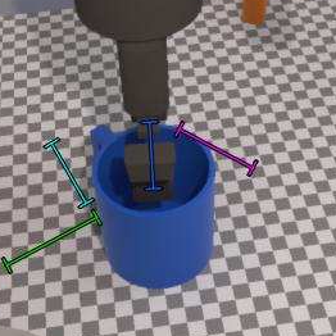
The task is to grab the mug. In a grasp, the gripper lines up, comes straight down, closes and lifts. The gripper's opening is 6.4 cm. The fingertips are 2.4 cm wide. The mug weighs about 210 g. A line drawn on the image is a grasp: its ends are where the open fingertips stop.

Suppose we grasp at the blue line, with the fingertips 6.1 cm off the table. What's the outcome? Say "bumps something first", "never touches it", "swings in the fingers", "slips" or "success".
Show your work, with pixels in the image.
Open fingertips: [149, 122] and [153, 188]
Way in: clear.
The fingers overlap it by 2.2 cm from their tips.
Width at the pads: 0.5 cm
Once gripped, the pads press on it about 10° from head-on.
Weight: about 210 g
Center of mass: [151, 208], 3.3 cm horizontally from the middle of where it's gripped
The pads can hold that.
Answer: success
